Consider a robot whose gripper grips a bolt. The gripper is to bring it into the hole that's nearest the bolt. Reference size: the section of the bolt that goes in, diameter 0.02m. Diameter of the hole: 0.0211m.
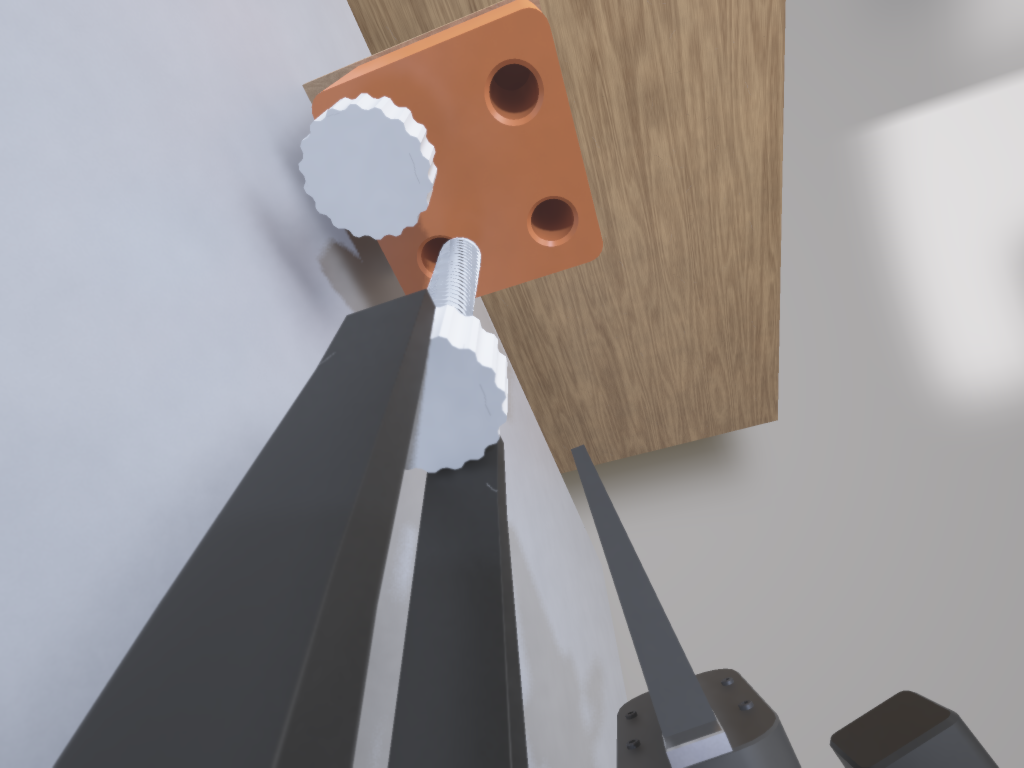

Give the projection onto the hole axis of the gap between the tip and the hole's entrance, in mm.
15 mm

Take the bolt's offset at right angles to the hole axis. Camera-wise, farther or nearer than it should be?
Nearer

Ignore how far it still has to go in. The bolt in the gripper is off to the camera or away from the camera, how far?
To the camera, 10 mm.

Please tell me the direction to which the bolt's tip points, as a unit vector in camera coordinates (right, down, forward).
[0.01, -0.55, 0.84]

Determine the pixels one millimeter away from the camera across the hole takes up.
1.8

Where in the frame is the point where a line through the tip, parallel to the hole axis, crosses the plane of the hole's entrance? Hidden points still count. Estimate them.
(462, 244)

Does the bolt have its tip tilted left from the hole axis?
No

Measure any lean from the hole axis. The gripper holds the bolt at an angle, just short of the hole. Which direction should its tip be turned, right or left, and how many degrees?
Left, 3 degrees

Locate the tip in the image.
(460, 256)

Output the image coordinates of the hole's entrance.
(441, 259)

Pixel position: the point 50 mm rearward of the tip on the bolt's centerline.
(449, 300)

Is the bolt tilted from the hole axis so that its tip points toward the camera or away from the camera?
Away

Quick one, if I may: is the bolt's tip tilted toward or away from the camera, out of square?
Away

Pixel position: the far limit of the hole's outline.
(438, 277)
